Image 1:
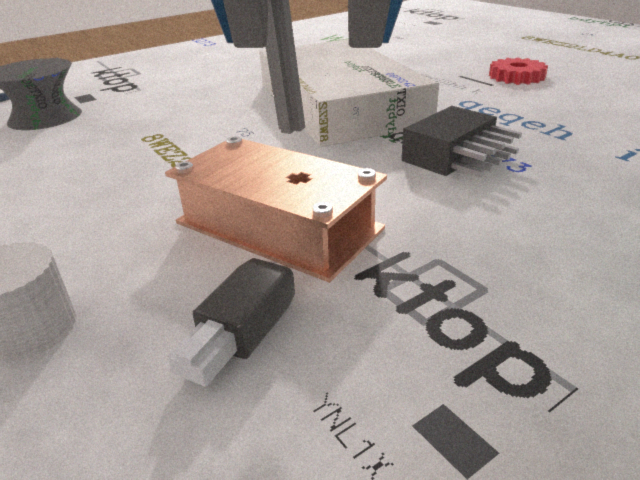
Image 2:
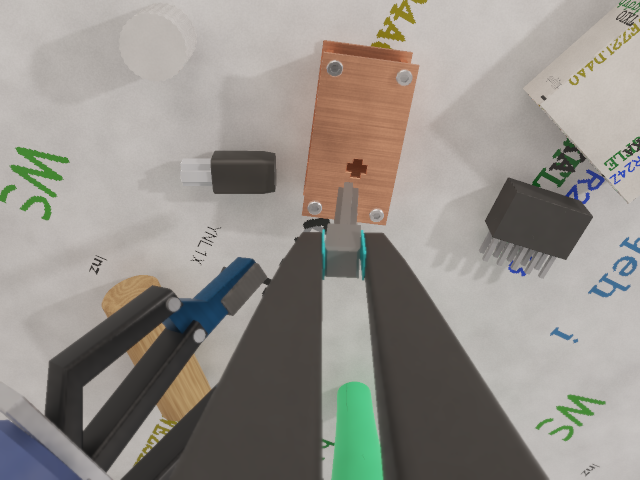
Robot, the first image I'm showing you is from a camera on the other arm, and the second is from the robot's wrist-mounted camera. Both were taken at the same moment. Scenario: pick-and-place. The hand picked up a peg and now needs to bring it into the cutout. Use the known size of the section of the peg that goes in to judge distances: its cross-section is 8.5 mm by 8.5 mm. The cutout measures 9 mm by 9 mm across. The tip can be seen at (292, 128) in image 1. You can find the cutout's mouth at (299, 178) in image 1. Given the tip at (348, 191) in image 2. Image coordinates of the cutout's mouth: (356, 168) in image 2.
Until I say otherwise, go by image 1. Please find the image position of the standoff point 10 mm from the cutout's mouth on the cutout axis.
(297, 153)
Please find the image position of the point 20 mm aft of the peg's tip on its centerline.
(283, 70)
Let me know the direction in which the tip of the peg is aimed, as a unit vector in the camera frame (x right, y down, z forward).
[0.11, 0.80, 0.59]
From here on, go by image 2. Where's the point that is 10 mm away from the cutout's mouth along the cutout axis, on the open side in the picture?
(357, 177)
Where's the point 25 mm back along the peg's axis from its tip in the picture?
(346, 217)
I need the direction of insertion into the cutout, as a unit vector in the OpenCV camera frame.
[0.00, -0.50, 0.87]
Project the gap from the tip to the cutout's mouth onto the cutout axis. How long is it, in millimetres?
21.3 mm
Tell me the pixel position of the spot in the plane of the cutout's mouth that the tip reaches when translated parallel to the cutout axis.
(346, 171)
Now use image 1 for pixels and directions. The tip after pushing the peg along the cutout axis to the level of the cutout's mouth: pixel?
(296, 183)
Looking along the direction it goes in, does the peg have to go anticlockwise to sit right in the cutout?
No
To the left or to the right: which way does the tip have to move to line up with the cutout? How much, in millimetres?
right, 1.3 mm
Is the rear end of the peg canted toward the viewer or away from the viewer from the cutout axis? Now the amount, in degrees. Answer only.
toward, 2°
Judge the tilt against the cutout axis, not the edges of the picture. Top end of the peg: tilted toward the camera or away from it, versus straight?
Toward
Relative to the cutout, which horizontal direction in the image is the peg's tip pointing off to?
Right
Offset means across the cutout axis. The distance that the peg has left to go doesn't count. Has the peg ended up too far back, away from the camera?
No
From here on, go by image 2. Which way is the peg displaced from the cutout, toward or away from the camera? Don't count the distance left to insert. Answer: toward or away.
away
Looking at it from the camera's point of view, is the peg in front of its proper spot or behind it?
behind
